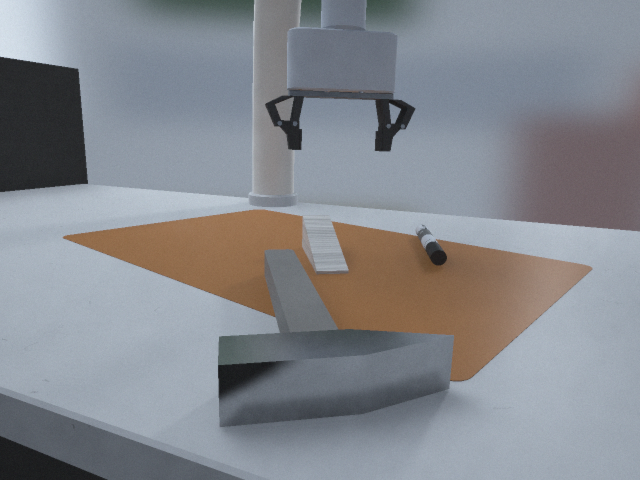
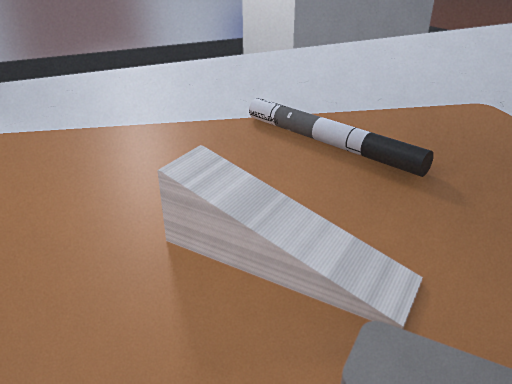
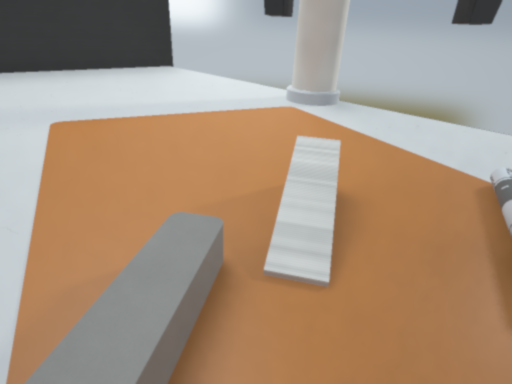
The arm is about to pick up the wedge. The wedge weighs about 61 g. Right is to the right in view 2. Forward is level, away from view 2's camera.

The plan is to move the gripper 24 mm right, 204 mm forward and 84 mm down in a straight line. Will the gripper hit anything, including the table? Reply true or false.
false
